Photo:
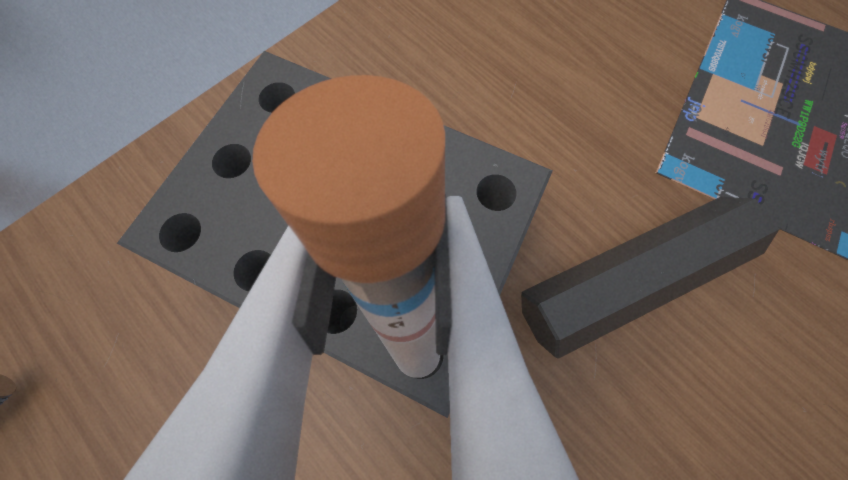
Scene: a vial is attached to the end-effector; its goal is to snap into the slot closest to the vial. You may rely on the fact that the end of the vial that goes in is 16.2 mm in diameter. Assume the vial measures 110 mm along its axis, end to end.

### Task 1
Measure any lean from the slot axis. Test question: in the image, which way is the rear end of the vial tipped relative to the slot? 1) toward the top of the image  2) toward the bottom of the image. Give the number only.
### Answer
1

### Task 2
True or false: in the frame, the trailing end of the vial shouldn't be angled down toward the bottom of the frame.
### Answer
False

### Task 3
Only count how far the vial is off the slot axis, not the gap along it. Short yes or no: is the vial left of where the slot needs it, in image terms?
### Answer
Yes

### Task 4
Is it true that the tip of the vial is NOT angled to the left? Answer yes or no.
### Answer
yes

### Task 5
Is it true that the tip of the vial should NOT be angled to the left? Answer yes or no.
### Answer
no
